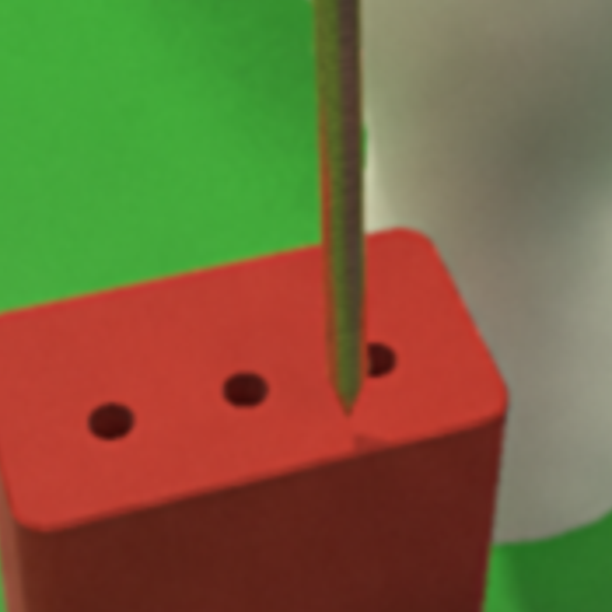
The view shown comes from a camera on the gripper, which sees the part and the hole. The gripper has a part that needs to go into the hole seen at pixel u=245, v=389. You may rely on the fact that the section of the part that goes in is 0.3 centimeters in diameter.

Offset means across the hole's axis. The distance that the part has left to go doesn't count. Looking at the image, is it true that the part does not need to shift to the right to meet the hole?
Yes
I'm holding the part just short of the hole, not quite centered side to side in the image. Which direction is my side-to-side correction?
Leftward.
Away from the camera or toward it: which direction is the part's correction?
Away from the camera.
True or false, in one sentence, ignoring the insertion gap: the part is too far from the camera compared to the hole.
False, it is not too far from the camera.
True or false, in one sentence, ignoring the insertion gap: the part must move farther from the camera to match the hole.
True, it must move farther from the camera.
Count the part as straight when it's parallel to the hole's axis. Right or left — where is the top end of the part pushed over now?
It is pushed over to the left.
